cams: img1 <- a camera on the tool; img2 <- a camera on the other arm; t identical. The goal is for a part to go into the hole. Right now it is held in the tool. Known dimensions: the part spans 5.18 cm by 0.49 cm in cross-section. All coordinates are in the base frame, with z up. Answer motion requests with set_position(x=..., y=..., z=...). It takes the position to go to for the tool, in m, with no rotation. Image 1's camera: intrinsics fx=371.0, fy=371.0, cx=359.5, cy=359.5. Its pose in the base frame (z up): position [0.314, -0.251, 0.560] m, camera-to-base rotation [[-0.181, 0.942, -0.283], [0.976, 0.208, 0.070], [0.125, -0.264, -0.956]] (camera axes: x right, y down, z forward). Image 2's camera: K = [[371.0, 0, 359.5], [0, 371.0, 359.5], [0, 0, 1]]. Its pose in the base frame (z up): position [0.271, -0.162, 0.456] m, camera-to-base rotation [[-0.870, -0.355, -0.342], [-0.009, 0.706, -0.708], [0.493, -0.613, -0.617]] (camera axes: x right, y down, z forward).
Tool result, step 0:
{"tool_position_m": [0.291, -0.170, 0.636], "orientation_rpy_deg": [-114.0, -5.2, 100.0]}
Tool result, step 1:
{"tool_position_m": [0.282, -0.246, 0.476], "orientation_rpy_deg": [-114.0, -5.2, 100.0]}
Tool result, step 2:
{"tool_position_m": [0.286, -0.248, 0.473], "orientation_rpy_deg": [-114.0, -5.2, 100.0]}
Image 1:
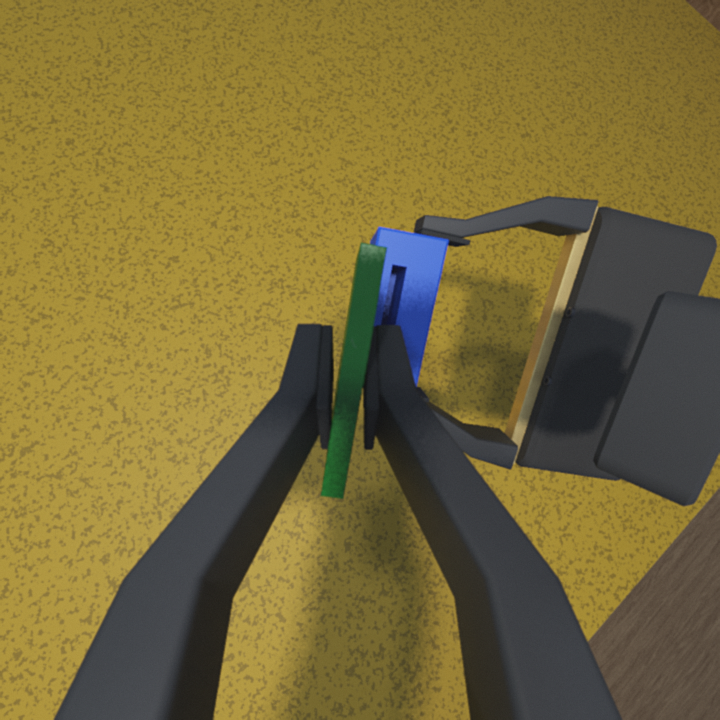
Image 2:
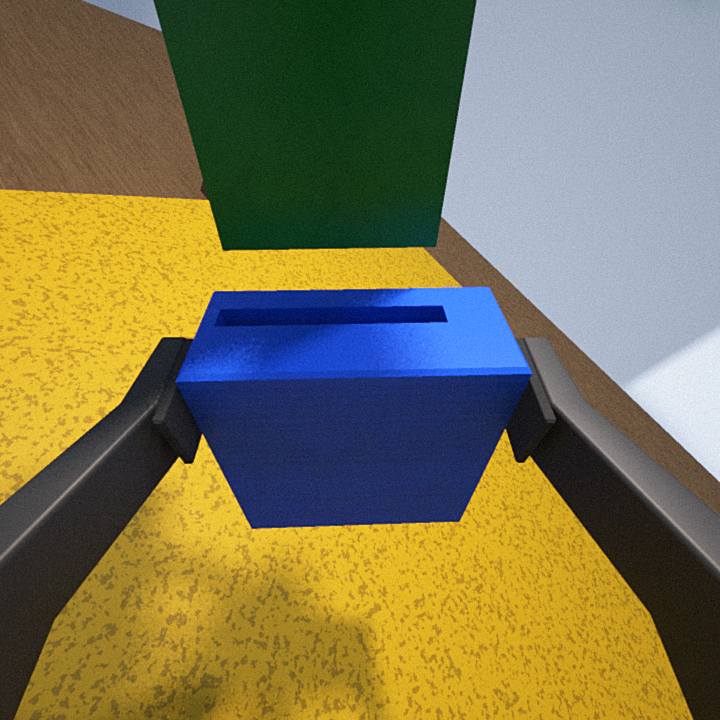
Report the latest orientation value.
[-114.0, -5.2, 100.0]
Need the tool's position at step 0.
[0.291, -0.170, 0.636]
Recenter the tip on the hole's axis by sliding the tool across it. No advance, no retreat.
set_position(x=0.285, y=-0.232, z=0.473)
